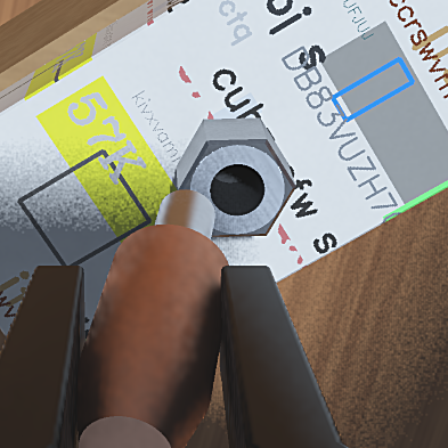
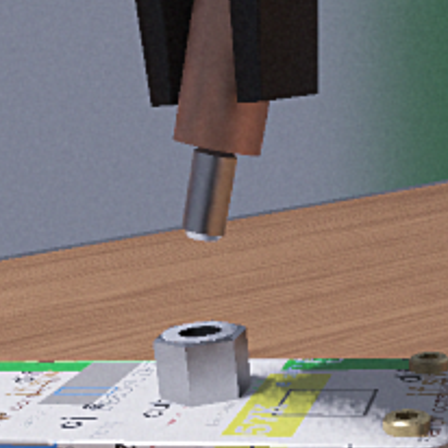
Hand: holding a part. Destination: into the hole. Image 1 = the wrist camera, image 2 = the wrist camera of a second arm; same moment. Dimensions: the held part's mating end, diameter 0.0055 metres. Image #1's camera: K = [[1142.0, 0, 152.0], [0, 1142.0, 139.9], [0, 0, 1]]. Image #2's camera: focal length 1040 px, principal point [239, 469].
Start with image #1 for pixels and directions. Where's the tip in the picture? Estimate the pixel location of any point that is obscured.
[188, 209]
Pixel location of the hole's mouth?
[237, 190]
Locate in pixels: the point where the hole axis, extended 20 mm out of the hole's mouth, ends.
[252, 262]
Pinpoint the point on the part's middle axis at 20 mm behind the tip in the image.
[155, 338]
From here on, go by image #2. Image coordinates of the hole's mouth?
[199, 331]
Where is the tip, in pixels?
[201, 238]
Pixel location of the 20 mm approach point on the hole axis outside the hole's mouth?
[183, 179]
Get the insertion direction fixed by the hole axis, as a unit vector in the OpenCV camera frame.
[0.09, 0.92, 0.37]
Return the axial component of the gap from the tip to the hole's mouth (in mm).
13
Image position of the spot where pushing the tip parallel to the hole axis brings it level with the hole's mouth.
[212, 342]
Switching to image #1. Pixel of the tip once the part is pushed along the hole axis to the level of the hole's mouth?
[184, 165]
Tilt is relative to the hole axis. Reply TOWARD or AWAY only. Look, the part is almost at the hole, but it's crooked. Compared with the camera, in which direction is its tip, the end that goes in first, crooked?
TOWARD
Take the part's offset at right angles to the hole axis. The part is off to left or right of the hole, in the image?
Left
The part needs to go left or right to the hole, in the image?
Right
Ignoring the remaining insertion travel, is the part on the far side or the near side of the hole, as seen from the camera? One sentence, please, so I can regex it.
It is on the near side.
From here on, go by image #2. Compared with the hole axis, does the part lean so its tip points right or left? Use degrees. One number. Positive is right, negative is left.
-15
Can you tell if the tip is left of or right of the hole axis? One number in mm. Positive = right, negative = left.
+2
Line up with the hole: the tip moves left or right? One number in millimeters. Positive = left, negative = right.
+2
